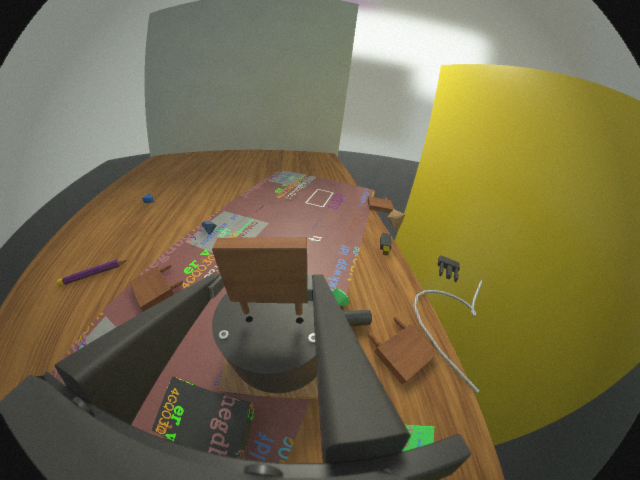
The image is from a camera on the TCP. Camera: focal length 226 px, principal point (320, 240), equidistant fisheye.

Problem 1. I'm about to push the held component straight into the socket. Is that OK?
Yes. It's lined up and straight, so slide it straight in.
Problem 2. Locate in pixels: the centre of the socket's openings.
(274, 320)
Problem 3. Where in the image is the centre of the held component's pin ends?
(272, 313)
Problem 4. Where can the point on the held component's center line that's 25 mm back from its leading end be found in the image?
(266, 287)
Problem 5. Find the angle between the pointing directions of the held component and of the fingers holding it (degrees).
65
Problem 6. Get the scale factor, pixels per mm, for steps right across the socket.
1.5
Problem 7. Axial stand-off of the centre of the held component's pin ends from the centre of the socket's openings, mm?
8.4 mm
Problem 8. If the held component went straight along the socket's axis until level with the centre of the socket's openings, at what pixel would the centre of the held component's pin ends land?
(274, 320)
